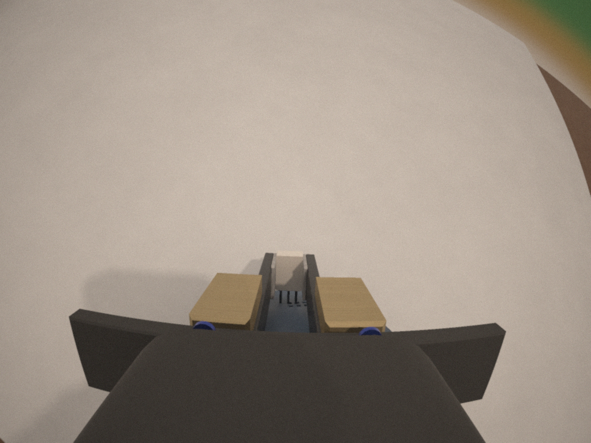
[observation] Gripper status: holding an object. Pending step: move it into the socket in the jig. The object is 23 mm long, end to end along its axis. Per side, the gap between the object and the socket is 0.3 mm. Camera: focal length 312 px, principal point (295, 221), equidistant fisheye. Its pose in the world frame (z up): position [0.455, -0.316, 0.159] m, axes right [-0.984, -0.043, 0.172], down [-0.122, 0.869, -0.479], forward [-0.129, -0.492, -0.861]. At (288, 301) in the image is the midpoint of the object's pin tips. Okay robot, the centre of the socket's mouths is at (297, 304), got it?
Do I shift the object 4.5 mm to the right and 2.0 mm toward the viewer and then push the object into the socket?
No. Swing the object's tail end 2° away from the viewer, pivoting on its tip. Roll it 11° anticlockwise, as seen from its tail end. Then make that move, and guide it straight in.

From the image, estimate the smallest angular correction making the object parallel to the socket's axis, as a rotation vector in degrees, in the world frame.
[2, 0, 0]

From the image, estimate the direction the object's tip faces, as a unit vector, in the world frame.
[-0.10, 0.77, -0.62]

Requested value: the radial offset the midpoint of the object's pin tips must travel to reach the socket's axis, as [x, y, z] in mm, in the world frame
[-4.2, 1.1, 2.3]
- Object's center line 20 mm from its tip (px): (289, 260)
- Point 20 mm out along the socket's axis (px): (299, 262)
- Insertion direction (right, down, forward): [-0.03, 0.99, 0.13]
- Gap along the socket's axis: 0.3 mm
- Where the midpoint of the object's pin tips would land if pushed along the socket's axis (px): (288, 302)
